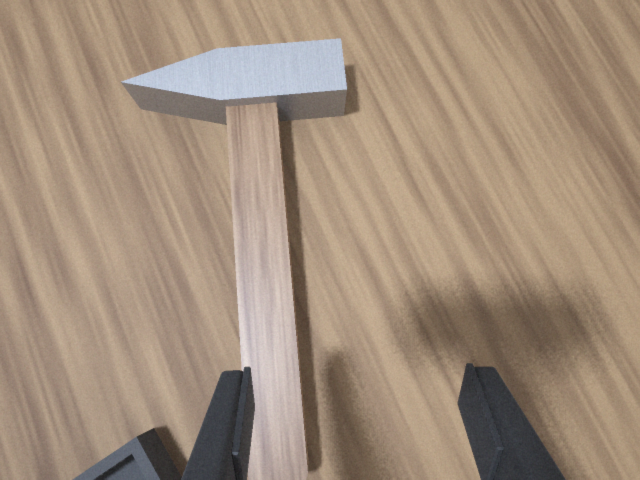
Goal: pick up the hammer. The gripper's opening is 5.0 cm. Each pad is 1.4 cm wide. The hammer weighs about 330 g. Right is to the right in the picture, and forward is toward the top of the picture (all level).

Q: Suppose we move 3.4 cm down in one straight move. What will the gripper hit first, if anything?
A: Nothing

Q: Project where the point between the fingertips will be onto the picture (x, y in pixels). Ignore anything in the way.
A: [348, 376]
